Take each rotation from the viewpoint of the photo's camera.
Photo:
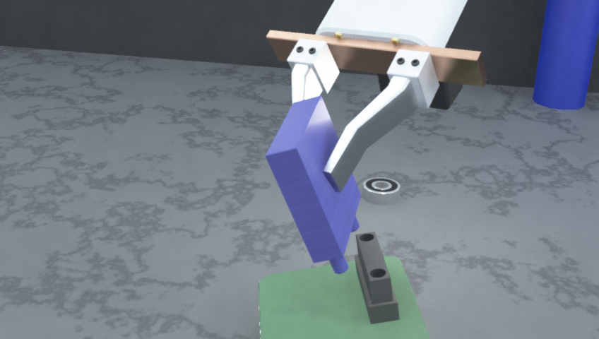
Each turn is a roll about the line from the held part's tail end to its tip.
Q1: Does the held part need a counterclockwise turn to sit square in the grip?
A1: no
